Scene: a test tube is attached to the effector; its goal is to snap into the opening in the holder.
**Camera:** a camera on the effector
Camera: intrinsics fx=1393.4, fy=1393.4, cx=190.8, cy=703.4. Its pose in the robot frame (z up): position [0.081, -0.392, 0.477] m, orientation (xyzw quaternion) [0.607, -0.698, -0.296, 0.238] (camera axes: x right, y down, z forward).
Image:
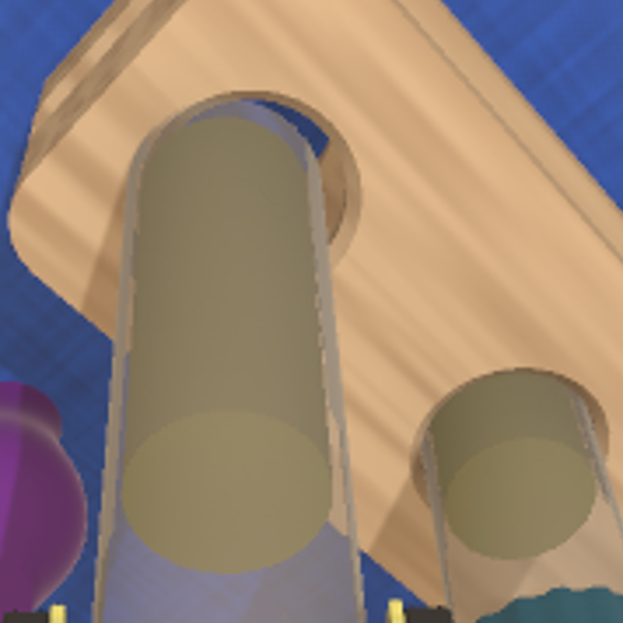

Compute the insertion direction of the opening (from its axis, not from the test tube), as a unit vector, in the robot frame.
[0.00, 0.00, -1.00]

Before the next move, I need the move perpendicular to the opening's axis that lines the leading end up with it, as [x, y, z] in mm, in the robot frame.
[-2.8, -3.0, 0.0]

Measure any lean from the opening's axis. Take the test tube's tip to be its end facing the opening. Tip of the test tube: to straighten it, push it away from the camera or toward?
Away

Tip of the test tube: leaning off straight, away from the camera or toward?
Toward

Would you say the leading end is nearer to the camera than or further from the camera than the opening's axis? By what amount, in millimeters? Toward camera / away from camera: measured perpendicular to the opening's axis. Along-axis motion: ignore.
nearer, 2 mm

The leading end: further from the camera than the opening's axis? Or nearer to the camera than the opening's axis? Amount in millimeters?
nearer, 2 mm

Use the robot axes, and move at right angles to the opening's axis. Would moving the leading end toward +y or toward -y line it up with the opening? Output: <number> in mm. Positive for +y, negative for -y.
-3

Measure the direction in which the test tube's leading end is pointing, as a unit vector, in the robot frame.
[0.08, 0.00, -1.00]

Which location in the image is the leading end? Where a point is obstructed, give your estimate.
(223, 191)

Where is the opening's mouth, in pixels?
(248, 204)

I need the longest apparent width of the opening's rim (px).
197 px

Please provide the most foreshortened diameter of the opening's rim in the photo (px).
188 px

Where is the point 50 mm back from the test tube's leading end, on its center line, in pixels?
(226, 426)

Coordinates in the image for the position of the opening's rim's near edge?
(250, 105)

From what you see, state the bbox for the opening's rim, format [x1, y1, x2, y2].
[151, 106, 347, 294]

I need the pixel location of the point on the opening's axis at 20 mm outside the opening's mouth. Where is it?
(249, 276)

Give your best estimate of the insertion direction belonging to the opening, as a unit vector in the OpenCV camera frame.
[0.03, -0.70, 0.71]

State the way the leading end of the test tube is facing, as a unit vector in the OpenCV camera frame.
[0.01, -0.76, 0.66]

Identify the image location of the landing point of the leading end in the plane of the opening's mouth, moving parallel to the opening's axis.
(223, 187)

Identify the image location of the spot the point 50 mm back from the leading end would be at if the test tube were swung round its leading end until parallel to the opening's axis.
(219, 395)

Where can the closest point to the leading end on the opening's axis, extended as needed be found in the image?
(248, 208)
